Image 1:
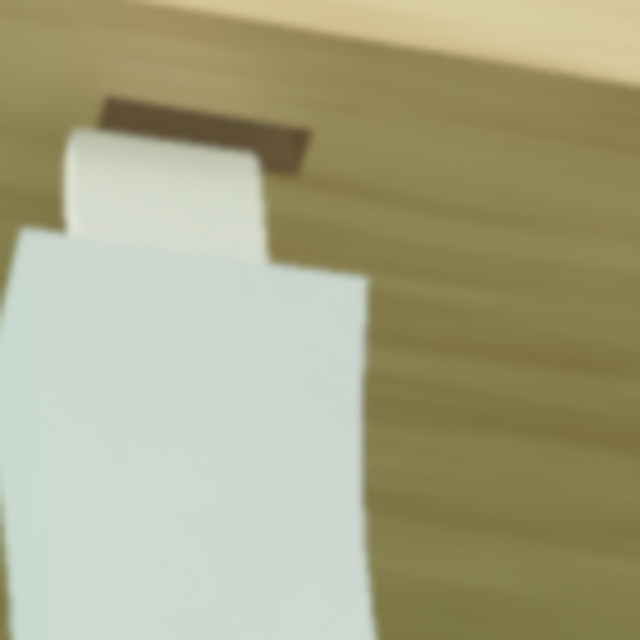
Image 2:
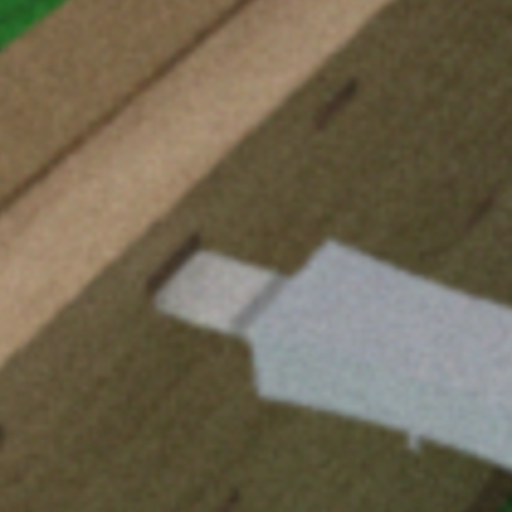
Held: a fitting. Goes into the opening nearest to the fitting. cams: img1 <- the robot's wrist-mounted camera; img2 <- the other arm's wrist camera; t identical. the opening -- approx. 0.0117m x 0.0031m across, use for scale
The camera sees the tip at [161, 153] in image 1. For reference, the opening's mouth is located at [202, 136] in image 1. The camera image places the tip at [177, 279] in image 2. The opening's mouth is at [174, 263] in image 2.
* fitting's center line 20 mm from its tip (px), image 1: [174, 387]
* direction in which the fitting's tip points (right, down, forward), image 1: [0.04, -0.76, 0.65]
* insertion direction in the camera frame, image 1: [0.02, -0.74, 0.68]
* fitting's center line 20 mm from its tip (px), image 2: [325, 326]
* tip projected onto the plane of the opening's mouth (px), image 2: [163, 275]
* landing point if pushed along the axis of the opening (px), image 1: [159, 133]
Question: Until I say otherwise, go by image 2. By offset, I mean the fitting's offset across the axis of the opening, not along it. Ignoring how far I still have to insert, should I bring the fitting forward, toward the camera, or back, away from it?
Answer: I should bring it back.
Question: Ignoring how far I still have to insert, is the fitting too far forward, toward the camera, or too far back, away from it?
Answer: It's too far forward.
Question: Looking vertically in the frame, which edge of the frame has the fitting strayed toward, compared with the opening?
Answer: The bottom edge
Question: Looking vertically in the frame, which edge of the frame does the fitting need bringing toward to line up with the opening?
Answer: The top edge
